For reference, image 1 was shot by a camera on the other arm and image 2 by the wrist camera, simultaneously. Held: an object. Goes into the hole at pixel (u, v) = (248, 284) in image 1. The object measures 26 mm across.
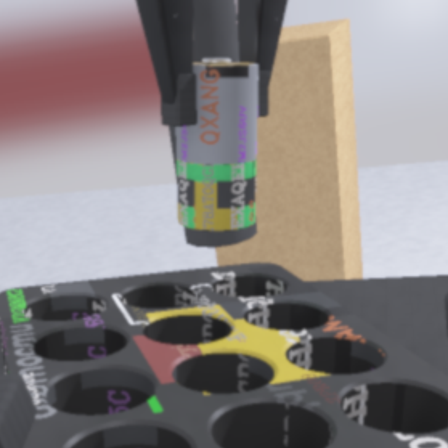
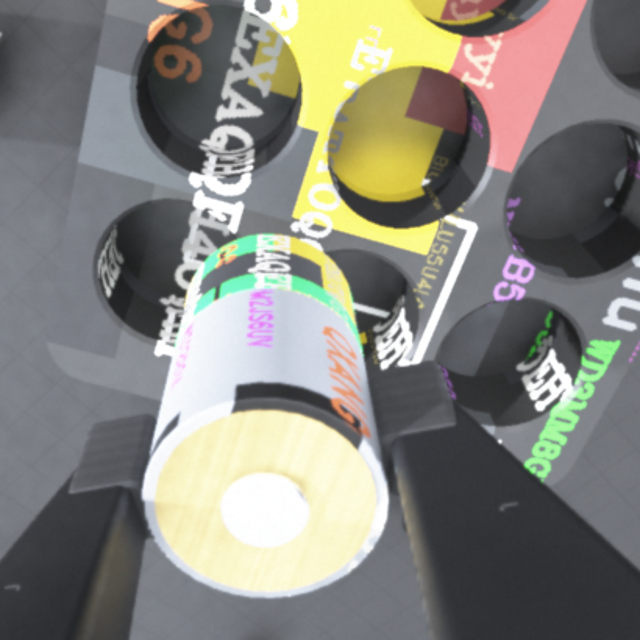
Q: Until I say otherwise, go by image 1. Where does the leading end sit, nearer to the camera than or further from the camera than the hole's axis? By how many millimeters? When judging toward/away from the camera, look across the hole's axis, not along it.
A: nearer, 14.6 mm

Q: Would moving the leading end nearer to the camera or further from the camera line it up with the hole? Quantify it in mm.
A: further, 14.6 mm
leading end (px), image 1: [216, 221]
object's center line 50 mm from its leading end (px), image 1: [216, 63]
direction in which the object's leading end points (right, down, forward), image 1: [0.00, 0.93, 0.38]
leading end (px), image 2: [268, 313]
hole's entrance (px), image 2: [173, 277]
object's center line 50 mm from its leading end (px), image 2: [265, 506]
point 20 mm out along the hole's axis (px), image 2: [161, 323]
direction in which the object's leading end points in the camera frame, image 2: [0.03, -0.48, 0.87]
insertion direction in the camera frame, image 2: [0.02, -0.49, 0.87]
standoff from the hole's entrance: 26.9 mm
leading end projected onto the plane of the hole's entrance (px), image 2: [269, 251]
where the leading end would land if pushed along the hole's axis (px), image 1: [217, 297]
